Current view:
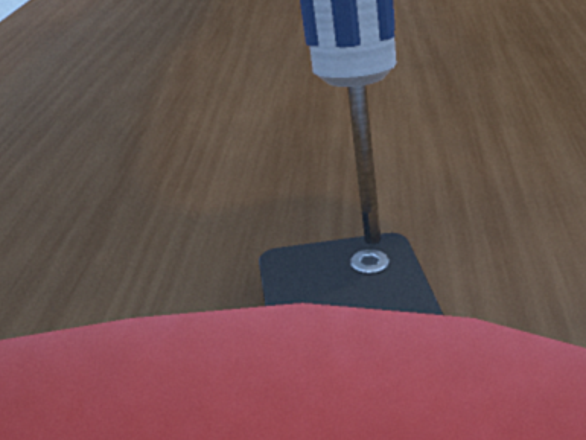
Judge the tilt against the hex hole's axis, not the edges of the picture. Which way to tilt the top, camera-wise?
Toward the camera.

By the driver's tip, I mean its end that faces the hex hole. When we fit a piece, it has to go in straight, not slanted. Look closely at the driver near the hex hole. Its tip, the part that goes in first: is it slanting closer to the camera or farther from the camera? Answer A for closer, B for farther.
A

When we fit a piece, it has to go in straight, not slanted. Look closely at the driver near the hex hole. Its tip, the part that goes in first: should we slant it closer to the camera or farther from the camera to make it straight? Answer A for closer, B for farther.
B

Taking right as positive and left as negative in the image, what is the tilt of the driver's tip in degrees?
4°

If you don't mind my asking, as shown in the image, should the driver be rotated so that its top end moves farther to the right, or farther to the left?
Its top end should move 4° farther to the right.

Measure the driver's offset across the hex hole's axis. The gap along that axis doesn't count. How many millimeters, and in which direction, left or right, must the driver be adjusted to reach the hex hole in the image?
1 mm, left

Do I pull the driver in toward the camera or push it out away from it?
Pull it in toward the camera, 6 mm.
